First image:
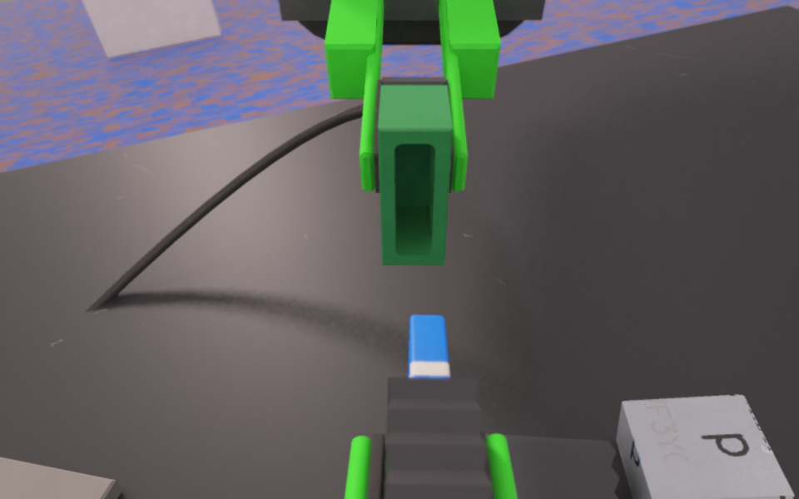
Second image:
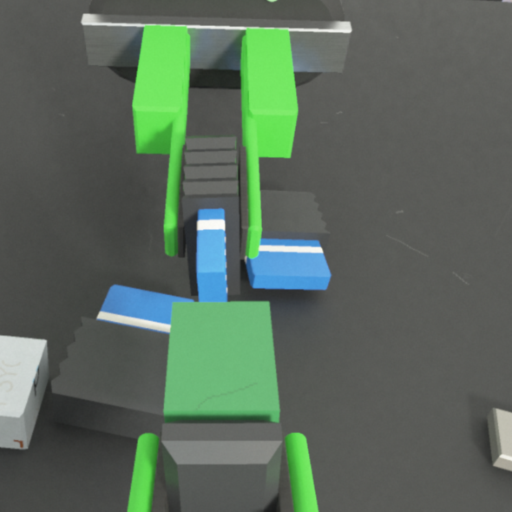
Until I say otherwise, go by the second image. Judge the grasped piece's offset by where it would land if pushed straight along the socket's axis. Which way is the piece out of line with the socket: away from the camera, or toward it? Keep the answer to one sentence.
It is out of line away from the camera.

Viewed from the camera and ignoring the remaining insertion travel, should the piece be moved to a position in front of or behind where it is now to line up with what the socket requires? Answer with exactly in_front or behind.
in_front

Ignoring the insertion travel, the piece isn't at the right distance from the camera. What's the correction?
Bring it closer to the camera.

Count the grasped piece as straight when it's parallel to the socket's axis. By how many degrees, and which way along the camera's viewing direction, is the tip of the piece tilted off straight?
6.6° away from the camera

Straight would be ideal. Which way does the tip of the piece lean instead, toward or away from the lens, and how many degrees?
Away from the lens, 6.6°

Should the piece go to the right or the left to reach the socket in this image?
The right

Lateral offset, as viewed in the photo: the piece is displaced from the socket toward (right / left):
Left
